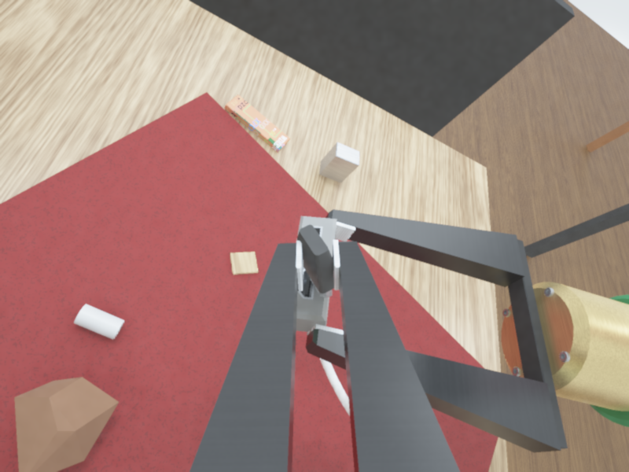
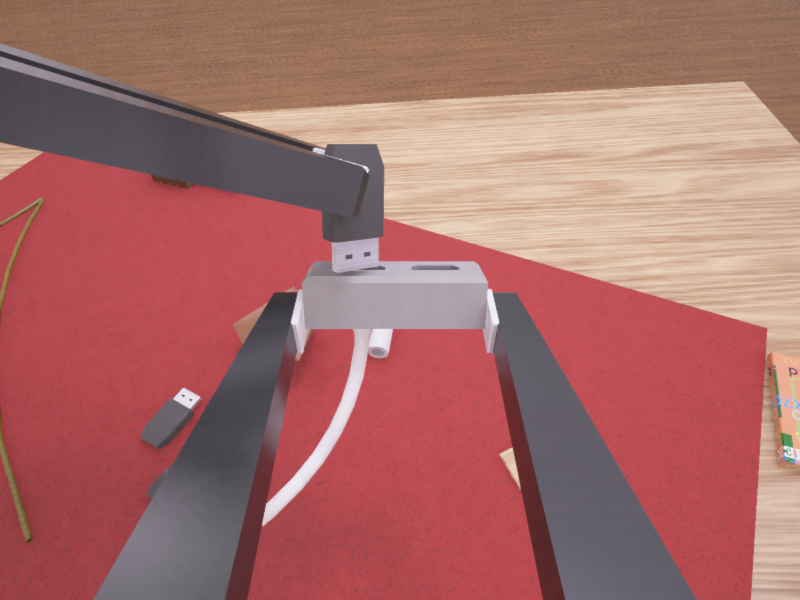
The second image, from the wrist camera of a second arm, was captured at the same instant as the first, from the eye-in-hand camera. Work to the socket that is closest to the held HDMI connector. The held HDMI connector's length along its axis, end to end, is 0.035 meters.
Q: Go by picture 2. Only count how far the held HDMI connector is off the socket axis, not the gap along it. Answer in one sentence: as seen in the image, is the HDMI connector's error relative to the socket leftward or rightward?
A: Its error is leftward.
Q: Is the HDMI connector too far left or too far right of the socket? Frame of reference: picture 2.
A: left
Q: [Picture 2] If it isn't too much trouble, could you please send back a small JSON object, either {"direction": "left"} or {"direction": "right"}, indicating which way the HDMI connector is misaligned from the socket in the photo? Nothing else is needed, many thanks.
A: {"direction": "left"}
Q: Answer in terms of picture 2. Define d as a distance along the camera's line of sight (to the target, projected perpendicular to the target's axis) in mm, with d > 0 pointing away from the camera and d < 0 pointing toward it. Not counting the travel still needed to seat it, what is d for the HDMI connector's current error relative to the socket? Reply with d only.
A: -5.4
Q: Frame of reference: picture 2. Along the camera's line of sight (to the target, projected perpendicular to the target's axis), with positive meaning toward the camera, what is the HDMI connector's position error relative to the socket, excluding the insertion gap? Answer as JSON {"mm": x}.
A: {"mm": 5.4}
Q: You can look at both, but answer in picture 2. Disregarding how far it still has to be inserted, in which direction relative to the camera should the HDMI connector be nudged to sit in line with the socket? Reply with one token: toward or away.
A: away
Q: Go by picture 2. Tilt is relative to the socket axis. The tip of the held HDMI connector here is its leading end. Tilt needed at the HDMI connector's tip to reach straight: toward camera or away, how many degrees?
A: Away, 3°
